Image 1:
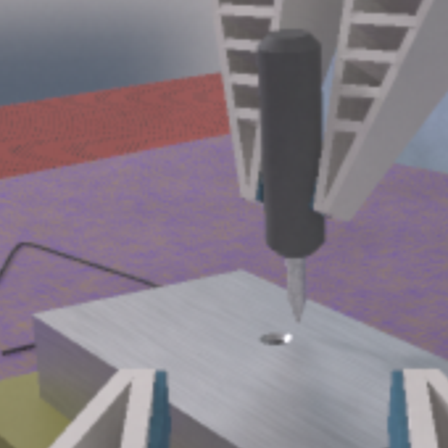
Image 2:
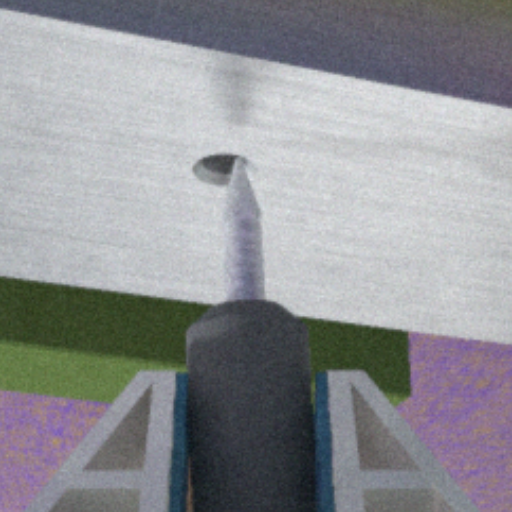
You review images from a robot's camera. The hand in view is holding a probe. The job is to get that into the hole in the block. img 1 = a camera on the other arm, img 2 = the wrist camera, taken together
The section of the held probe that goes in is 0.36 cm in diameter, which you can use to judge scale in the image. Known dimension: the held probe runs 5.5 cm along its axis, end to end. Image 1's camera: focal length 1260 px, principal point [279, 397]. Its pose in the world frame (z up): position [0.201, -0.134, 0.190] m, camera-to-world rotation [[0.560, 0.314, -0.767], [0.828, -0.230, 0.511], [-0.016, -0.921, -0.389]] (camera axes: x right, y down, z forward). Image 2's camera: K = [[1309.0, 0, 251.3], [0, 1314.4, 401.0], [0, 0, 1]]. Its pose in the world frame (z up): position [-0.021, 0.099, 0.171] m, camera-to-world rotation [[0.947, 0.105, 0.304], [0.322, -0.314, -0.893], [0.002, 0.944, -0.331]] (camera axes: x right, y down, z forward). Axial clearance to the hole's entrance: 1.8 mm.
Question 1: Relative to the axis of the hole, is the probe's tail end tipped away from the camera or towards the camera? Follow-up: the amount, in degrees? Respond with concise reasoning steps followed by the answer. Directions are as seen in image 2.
Tip at [238, 158]
30 mm back along its center line: [253, 474]
If it were straight, that would be at [238, 466]
The difference has a component of 9.0 px away from the camera
At about 3.25 px/mm, that's 9.0 / 3.25 = 2.8 mm
Its tail end leans asin(2.8 / 30) = 5° that way, so its tip points towards the camera
Final answer: 5° away
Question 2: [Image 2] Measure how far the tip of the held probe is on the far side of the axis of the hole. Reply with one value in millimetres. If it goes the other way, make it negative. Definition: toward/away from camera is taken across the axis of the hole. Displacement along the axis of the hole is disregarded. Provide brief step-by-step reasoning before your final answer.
Image 2: tip at [238, 158], hole at [224, 170]
Image 1: tip at [298, 324], hole at [275, 339]
Let g be the gap along the axis, d the offset away from image 2's camera, and s the offset to the right in image 2
s ≈ 1.4 mm
In image 2 it looks -1.1 mm out along the axis: 0.87 g + 0.49 d = -1.1
In image 1 it looks 2.8 mm out along the axis: 0.94 g - 0.27 d - 0.22 s = 2.8
Solving: g = 1.8 mm, d = -5.4 mm
Final answer: -5.4
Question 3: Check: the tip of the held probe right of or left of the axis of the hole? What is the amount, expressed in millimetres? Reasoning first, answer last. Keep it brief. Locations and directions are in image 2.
Tip at [238, 158], hole at [224, 170]
Gap along the axis ≈ 1.8 mm
Pushed straight in, it lands at [238, 141]
Its miss has a component of 14.1 px right
Scale that way ≈ 10.4 px/mm
Offset = 14.1 / 10.4 = 1.4 mm
Final answer: 1.4 mm right
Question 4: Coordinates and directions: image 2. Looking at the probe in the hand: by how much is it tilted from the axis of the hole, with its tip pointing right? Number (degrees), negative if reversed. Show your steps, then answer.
Tip at [238, 158]
30 mm back along its center line: [253, 474]
If it were straight, that would be at [238, 466]
The difference has a component of 15.6 px right
At about 11.47 px/mm, that's 15.6 / 11.47 = 1.4 mm
Its tail end leans asin(1.4 / 30) = 3° that way, so its tip points left
Final answer: -3
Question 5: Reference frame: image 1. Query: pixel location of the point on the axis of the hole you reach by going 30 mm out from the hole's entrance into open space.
[272, 183]
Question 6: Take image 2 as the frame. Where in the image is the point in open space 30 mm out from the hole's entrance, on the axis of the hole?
[222, 465]
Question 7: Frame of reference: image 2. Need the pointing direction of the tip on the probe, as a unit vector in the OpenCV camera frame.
[-0.05, -0.97, 0.24]
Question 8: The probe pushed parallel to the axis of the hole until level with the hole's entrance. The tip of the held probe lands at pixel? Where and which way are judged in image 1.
[298, 332]
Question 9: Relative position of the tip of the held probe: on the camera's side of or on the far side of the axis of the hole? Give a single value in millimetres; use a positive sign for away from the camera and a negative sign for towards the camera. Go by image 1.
3.4
